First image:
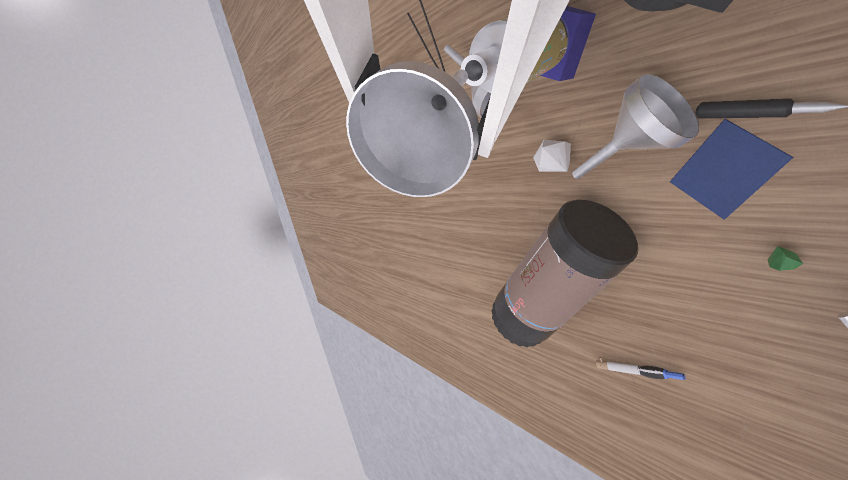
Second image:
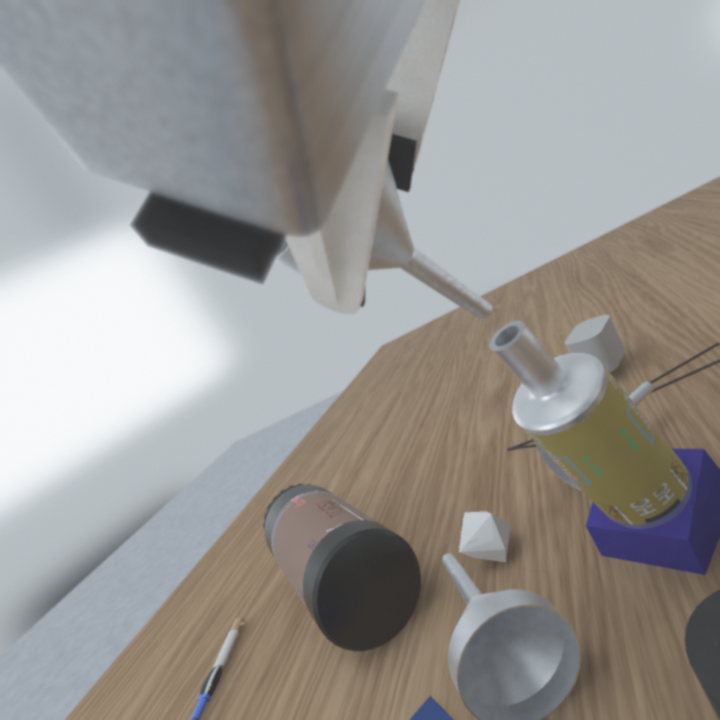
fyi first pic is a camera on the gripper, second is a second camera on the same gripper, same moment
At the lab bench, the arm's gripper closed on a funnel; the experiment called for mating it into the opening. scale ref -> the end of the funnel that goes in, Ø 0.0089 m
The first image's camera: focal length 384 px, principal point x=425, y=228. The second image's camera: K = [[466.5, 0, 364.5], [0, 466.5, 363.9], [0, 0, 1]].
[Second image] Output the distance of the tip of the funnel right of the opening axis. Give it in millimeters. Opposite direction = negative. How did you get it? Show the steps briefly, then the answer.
Leading end at x=485, y=312, opening at x=506, y=335
Gap along the axis ≈ 14.2 mm
Pushed straight in, it lands at x=506, y=335
Its miss has a component of 0.3 px left
Scale that way ≈ 2.56 px/mm
Offset = 0.3 / 2.56 = 0.1 mm
Final answer: -0.1

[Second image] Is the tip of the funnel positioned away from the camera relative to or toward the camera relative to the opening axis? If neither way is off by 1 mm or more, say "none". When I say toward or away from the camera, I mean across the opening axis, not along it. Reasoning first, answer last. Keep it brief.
The second image: leading end at x=485, y=312, opening at x=506, y=335
The first image: leading end at x=461, y=76, opening at x=473, y=70
Let g be the gap along the axis, d the offset away from the second image's camera, and s the offset to the right in the second image
s ≈ -0.1 mm
In the second image it looks 12.5 mm out along the axis: 0.88 g + 0.48 d = 12.5
In the first image it looks 6.9 mm out along the axis: 0.48 g + 0.86 d + 0.16 s = 6.9
Solving: g = 14.1 mm, d = 0.2 mm
Final answer: none

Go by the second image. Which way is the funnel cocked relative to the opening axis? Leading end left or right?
right

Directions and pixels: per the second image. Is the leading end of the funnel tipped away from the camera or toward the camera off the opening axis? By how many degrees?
away, 9°

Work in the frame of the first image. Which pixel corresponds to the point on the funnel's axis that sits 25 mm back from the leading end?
x=448, y=91

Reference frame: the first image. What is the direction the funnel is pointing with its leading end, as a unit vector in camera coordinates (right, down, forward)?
[0.32, -0.59, 0.74]

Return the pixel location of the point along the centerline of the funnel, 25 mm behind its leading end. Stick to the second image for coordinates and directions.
x=438, y=279

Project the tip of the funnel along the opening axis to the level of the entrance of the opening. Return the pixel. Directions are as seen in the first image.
x=473, y=71
